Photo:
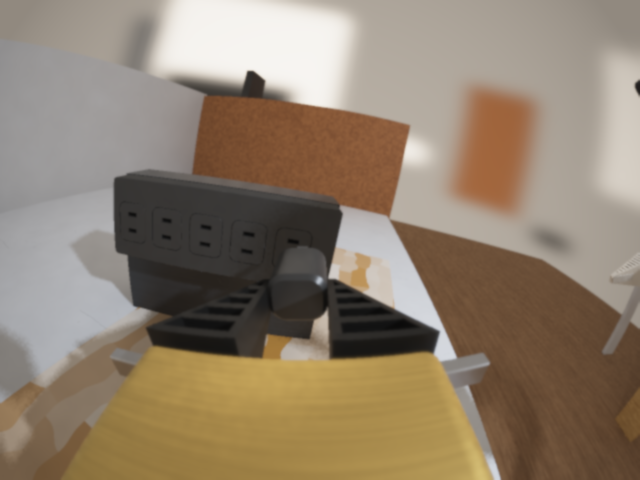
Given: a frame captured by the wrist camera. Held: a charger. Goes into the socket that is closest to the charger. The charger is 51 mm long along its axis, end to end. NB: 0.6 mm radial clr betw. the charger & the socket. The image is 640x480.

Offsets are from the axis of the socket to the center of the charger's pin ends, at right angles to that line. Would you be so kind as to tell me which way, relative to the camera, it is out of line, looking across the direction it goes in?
Toward the camera
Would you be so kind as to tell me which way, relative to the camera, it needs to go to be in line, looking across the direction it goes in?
Away from the camera
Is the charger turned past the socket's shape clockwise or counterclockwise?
counterclockwise
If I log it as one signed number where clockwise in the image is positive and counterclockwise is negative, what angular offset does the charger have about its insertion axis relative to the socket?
-12°
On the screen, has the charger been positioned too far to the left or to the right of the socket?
It has been positioned too far to the right.
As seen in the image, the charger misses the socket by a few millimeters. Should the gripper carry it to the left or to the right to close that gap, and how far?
To the left, 7 mm
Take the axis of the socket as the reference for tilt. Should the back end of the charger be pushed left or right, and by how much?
Right, 5°
